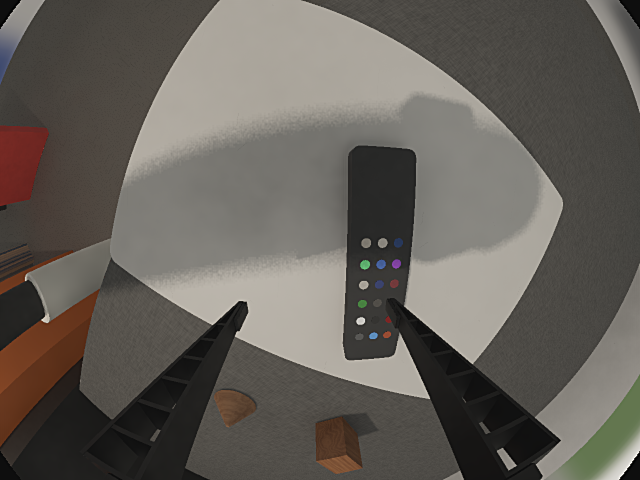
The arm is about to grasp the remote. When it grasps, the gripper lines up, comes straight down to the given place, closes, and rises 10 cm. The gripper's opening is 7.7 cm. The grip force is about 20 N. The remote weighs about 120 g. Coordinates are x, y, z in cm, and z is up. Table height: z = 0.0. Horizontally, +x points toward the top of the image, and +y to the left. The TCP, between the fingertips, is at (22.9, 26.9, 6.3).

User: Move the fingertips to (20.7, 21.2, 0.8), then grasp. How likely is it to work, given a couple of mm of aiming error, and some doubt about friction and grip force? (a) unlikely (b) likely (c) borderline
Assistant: b

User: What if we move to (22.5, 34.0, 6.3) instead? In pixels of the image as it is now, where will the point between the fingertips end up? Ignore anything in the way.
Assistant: (198, 309)

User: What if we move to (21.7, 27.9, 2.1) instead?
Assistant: (302, 293)

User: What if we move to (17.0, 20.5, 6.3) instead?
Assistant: (408, 372)

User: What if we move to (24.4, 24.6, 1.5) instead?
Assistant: (348, 254)
